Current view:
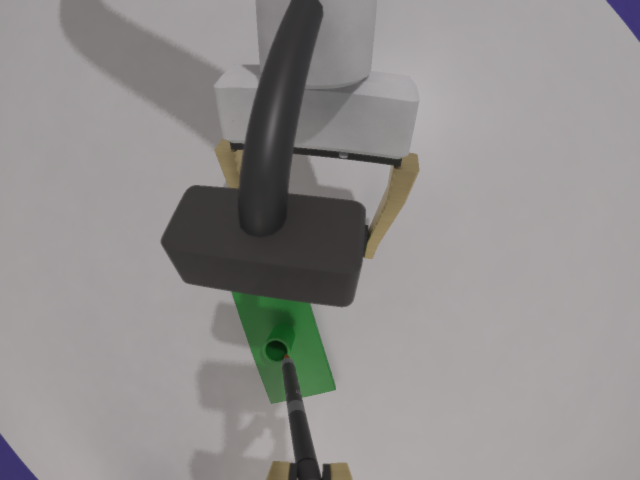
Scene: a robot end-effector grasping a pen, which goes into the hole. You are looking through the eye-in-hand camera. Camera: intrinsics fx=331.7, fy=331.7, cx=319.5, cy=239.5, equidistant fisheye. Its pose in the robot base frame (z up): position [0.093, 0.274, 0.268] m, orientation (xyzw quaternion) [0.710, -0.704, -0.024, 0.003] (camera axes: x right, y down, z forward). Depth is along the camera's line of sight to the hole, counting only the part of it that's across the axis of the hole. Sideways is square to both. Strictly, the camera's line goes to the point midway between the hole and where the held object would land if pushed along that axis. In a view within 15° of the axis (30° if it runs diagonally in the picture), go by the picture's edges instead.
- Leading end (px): (286, 353)
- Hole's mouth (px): (276, 351)
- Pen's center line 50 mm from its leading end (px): (291, 386)
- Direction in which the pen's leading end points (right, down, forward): [-0.16, -0.04, 0.99]
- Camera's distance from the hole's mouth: 24.0 cm
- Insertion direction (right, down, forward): [0.03, -0.04, 1.00]
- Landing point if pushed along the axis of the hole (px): (287, 350)
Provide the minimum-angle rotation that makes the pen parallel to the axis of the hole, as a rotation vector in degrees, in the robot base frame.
[-11, 0, 0]
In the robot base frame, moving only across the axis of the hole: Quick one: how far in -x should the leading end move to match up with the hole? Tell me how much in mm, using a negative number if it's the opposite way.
1.0
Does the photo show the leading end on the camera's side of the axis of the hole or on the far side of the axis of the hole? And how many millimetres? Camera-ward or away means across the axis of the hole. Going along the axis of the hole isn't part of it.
Camera's side, 3.7 mm
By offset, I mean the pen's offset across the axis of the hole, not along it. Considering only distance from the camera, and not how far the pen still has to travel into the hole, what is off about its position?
It is too close to the camera
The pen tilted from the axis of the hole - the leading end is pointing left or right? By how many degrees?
Left, 10 degrees
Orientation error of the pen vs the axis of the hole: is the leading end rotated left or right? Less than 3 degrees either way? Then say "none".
Left
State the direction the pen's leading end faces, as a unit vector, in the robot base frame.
[0.00, 0.19, -0.98]
